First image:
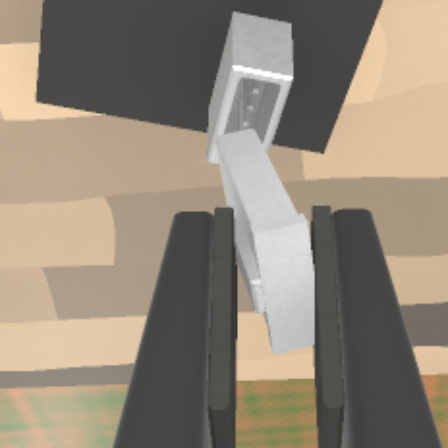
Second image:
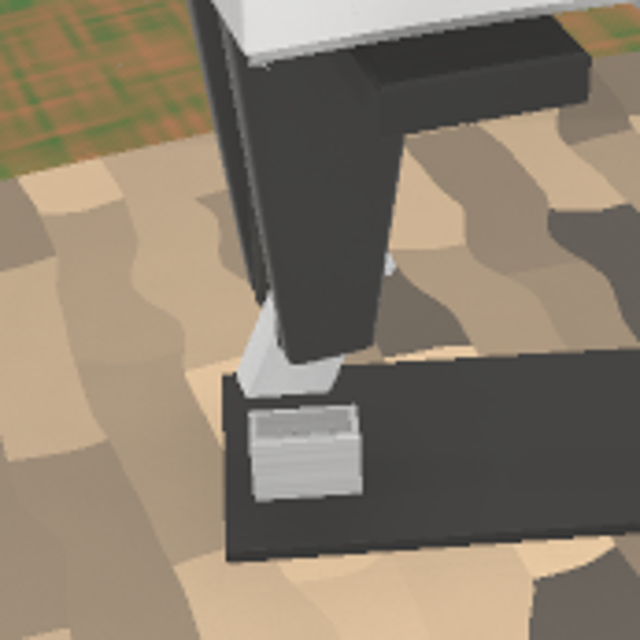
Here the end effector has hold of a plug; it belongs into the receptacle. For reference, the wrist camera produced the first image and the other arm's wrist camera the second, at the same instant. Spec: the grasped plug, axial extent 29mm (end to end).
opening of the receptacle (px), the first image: (248, 123)
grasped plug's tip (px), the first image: (242, 181)
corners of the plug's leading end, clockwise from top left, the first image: (213, 135), (254, 126), (269, 224), (231, 232)
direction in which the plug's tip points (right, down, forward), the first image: [-0.22, -0.52, 0.82]
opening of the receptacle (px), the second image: (303, 423)
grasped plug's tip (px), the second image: (282, 383)
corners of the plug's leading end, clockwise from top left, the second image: (234, 373), (317, 367), (329, 392), (245, 399)
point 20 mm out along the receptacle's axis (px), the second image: (297, 324)
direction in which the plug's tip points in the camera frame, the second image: [-0.38, 0.60, 0.71]
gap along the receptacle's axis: 8.6 mm
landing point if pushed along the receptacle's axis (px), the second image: (285, 424)
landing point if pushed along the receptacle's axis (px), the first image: (243, 138)

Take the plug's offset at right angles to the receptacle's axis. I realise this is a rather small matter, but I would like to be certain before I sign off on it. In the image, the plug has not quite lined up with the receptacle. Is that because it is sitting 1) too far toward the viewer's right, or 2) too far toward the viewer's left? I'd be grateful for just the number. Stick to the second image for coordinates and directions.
2

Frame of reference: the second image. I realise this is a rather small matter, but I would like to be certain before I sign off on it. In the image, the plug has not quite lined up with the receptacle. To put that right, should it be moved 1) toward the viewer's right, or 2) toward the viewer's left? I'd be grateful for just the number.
1

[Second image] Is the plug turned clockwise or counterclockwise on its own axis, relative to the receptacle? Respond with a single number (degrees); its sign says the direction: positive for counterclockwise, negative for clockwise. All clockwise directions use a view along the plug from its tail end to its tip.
19.8

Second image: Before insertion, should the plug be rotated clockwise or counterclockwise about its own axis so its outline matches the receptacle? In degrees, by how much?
clockwise, 19.8 degrees

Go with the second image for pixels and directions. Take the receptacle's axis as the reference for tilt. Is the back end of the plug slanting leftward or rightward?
It slants rightward.

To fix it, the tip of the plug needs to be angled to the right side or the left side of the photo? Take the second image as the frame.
It needs to be angled to the right side.

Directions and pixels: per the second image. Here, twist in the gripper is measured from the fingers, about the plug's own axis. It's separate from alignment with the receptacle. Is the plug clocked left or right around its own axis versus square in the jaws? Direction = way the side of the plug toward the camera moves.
right

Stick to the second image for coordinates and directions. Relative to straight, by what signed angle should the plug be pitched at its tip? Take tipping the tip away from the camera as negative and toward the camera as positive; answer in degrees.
+7.3°

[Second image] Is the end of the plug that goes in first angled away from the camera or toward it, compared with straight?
away

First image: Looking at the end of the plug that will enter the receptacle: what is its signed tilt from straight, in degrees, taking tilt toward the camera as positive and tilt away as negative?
-18.5°
